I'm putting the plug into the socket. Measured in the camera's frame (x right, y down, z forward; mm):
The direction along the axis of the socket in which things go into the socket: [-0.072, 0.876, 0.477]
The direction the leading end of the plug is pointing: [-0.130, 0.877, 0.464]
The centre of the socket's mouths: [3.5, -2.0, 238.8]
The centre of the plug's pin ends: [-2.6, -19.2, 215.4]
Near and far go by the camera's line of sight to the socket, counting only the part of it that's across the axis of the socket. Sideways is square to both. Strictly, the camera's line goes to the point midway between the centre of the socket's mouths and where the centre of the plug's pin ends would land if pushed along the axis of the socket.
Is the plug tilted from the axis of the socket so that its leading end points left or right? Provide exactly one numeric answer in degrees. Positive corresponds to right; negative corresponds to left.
-3.3

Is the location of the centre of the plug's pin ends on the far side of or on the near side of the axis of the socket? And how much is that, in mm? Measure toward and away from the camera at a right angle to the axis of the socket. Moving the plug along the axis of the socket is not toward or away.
Near side, 12.6 mm

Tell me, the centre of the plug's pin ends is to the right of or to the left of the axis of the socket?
Left

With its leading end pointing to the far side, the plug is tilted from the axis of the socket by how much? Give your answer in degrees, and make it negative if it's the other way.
-0.8
